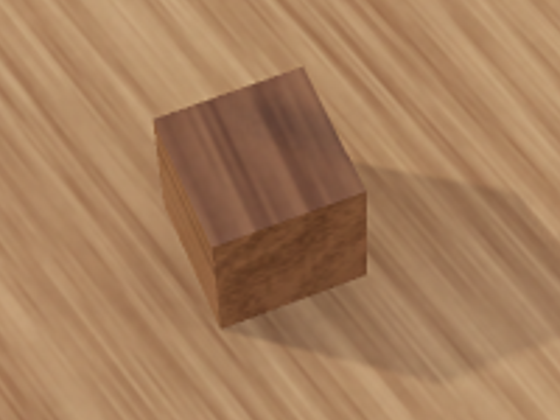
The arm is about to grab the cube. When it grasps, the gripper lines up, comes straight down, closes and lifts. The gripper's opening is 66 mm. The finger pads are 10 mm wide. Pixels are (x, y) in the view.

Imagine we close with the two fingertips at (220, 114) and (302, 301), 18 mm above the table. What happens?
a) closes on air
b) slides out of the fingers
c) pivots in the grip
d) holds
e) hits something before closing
d
